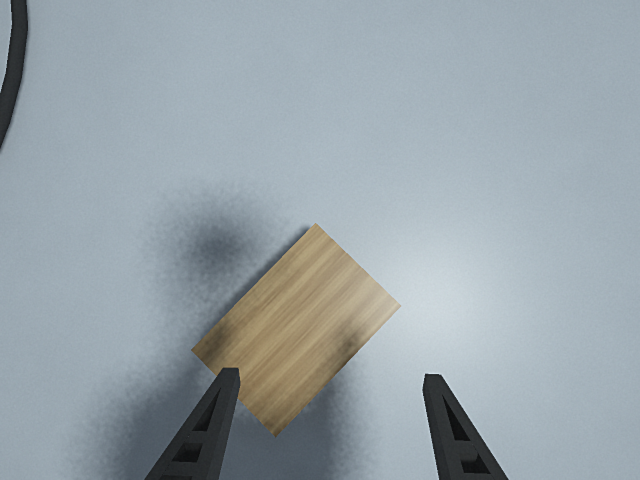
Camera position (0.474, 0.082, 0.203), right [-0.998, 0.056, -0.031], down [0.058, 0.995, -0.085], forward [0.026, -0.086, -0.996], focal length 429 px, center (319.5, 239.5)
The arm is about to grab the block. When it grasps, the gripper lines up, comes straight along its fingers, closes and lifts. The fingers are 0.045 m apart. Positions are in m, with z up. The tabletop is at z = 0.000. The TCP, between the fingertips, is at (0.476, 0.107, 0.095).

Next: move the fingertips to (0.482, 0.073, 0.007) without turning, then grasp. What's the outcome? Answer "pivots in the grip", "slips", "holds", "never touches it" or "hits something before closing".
hits something before closing

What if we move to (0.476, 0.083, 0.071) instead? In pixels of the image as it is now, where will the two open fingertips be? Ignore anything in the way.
(254, 280) and (400, 284)

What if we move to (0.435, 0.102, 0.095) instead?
(407, 350) and (594, 355)

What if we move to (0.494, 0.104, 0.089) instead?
(175, 364) and (347, 369)

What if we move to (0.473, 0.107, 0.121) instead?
(229, 406) and (473, 415)

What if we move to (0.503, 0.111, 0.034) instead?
(207, 355) and (322, 359)

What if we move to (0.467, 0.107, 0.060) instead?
(290, 349) and (428, 353)
